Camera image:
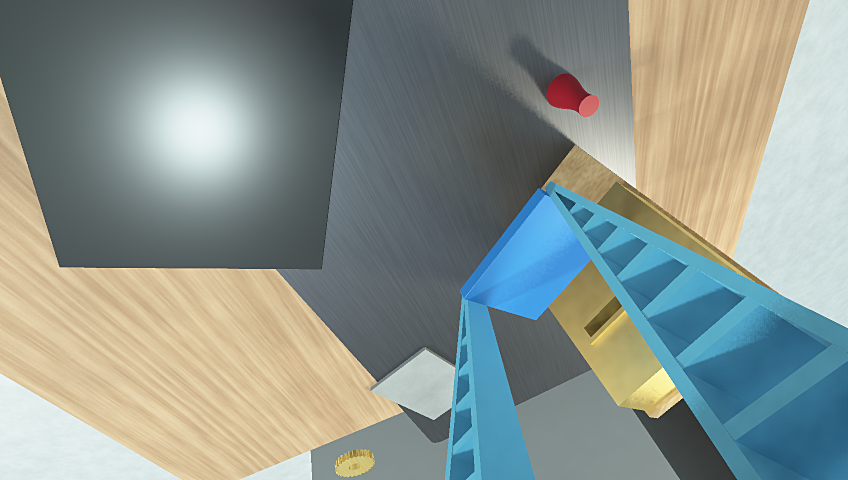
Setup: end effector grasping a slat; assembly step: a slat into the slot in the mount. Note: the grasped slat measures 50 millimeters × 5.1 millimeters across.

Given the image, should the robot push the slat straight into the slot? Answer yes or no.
Yes. It's lined up and straight, so guide it straight in.

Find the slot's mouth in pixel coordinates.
(624, 295)

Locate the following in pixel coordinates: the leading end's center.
(570, 274)

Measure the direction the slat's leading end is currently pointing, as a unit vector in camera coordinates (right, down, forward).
[0.81, 0.30, 0.50]

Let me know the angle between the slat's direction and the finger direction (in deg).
72°

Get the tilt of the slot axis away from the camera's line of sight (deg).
34°

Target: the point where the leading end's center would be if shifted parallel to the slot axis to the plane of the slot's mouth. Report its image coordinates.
(624, 296)

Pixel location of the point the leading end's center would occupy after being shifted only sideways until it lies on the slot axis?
(570, 273)

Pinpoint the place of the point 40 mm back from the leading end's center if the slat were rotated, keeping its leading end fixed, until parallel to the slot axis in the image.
(501, 246)
